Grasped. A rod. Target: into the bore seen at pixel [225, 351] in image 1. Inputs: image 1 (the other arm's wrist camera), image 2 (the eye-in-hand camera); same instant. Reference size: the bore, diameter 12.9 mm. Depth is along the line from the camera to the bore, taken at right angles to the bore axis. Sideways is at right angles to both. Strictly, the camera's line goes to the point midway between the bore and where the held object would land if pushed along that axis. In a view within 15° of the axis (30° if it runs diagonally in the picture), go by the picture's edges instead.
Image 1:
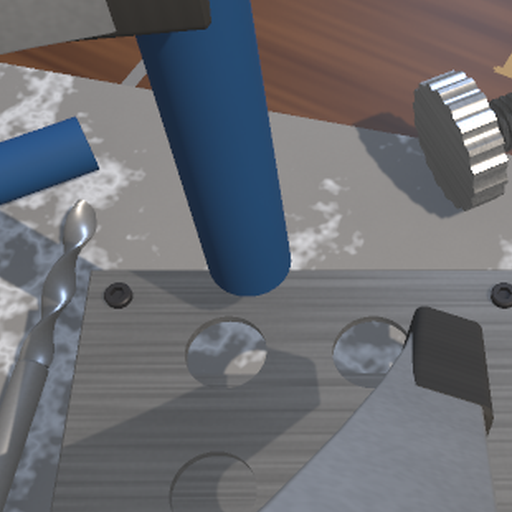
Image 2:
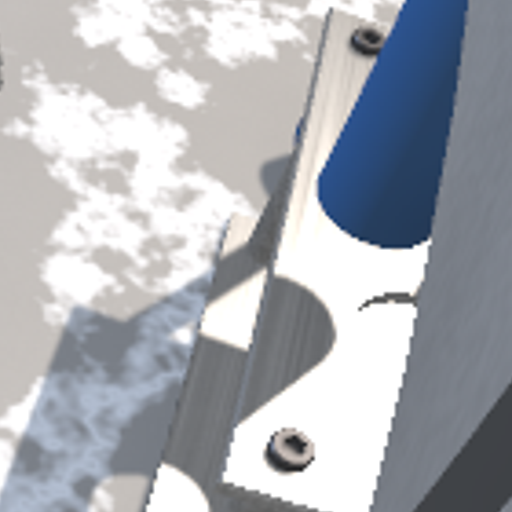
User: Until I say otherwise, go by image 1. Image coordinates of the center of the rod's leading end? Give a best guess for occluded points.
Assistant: (249, 261)
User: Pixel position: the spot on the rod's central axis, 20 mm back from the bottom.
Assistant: (230, 177)
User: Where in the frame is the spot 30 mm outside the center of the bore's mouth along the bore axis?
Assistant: (184, 245)
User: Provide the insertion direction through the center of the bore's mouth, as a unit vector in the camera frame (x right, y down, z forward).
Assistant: [-0.03, 0.43, 0.90]
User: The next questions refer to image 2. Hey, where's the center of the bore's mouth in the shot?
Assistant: (413, 341)
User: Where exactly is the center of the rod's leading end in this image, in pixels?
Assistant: (377, 202)
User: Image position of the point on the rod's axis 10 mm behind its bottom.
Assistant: (416, 129)
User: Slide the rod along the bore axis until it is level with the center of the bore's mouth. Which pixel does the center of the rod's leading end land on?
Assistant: (333, 279)
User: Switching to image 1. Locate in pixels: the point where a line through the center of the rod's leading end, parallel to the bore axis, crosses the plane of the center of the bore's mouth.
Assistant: (261, 302)
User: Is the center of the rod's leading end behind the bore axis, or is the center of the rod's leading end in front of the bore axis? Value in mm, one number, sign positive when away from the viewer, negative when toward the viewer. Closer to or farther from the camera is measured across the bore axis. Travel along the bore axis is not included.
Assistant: 6.9
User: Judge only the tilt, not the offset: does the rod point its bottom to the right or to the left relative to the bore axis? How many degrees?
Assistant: 1° left
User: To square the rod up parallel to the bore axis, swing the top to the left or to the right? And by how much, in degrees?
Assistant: 1° left
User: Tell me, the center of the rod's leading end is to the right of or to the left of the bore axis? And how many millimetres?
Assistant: 7.7 mm right
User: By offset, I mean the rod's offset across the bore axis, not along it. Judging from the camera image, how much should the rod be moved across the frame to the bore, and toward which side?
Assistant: 7.7 mm toward the left
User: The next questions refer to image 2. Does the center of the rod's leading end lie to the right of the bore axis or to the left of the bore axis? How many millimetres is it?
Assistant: 10.1 mm left
